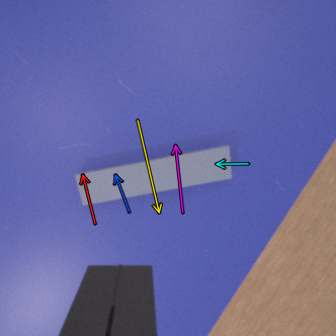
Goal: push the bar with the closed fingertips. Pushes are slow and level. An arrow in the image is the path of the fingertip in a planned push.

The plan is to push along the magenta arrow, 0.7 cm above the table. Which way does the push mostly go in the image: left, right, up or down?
up

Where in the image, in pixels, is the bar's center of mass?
[153, 175]

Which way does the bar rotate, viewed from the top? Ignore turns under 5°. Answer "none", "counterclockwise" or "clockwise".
counterclockwise
